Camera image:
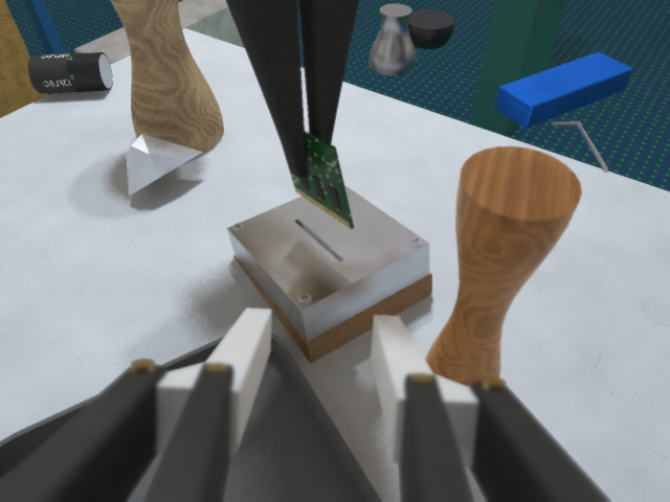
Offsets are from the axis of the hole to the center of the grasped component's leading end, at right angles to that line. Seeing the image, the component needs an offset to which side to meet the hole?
The left

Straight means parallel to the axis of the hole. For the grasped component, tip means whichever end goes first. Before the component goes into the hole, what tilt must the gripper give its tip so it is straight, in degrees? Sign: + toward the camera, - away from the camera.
+3°

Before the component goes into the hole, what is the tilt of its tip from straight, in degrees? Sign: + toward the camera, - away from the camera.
-3°

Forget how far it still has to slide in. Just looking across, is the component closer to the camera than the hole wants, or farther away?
closer

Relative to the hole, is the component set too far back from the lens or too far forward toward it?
Too far forward toward the lens, 12 mm.

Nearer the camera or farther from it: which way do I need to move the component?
Farther from it.

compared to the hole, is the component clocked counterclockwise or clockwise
counterclockwise

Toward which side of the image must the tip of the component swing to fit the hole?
Left

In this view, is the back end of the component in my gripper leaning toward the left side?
Yes

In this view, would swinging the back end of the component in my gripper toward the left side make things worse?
Yes
